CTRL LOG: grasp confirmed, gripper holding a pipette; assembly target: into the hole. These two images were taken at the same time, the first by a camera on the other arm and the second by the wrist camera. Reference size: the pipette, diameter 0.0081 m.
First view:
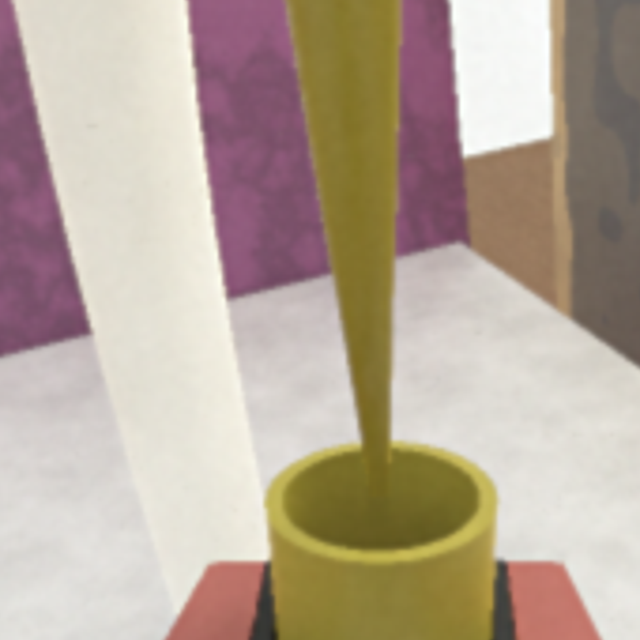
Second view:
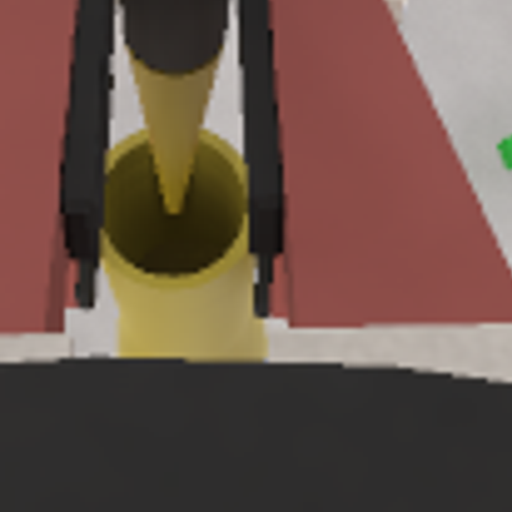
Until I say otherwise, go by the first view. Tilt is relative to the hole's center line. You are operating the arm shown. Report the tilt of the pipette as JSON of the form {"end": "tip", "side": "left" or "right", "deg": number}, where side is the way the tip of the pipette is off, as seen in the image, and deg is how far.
{"end": "tip", "side": "right", "deg": 2.3}

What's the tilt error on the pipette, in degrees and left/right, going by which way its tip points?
2.3° right

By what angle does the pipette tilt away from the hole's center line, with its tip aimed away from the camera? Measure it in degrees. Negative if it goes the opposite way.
2.4

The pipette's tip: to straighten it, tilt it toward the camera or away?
Toward, by 2.4°.
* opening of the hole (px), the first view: (381, 496)
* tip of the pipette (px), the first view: (379, 492)
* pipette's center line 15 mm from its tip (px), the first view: (366, 307)
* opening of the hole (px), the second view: (172, 204)
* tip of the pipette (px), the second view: (173, 206)
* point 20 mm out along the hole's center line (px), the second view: (163, 144)
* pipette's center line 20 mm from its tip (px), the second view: (174, 138)
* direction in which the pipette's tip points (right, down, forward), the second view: [0.00, 0.46, 0.89]
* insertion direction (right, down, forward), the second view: [0.04, 0.43, 0.90]
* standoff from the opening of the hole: 0 mm
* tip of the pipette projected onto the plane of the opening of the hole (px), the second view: (173, 207)
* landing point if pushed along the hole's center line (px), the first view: (379, 494)
